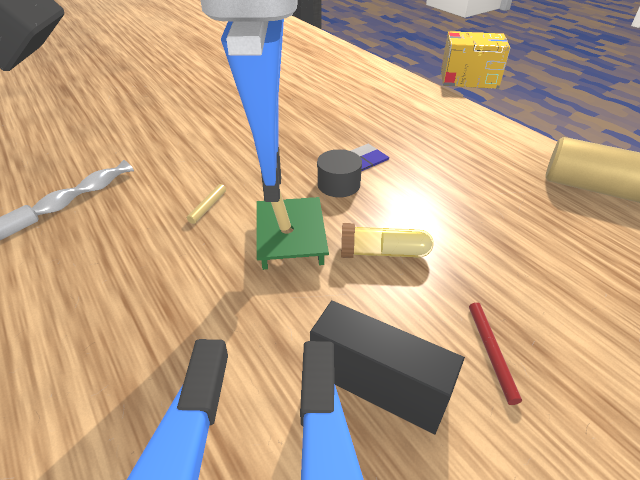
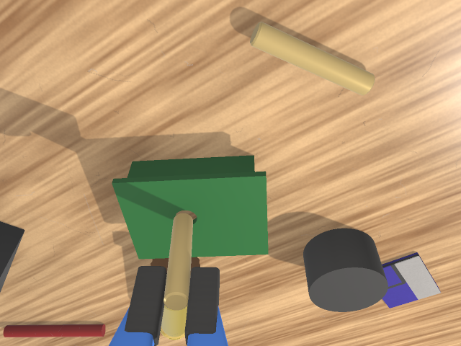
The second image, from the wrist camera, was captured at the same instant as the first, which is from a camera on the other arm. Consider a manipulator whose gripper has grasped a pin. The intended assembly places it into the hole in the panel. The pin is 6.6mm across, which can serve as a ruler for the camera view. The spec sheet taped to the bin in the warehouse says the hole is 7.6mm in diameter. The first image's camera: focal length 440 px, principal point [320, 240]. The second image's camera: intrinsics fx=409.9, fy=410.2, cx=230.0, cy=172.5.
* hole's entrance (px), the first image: [287, 229]
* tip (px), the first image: [285, 227]
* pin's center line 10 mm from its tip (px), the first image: [281, 213]
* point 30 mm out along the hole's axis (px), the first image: [284, 186]
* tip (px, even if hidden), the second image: [183, 220]
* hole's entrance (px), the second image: [186, 218]
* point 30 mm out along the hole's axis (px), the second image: [175, 294]
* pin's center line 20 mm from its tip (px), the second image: [179, 260]
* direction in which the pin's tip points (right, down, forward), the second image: [-0.05, -0.49, 0.87]
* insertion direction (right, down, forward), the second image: [0.02, -0.65, 0.76]
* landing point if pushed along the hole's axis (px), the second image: [183, 216]
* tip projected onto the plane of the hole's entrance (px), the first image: [285, 229]

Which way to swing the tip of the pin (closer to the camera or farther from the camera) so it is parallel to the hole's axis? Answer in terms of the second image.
closer

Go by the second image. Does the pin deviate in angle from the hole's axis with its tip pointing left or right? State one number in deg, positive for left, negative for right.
2

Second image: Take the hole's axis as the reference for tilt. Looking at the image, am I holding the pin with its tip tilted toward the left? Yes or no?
Yes

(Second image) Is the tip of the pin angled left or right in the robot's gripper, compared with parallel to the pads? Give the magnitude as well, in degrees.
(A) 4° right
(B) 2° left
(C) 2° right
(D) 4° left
D
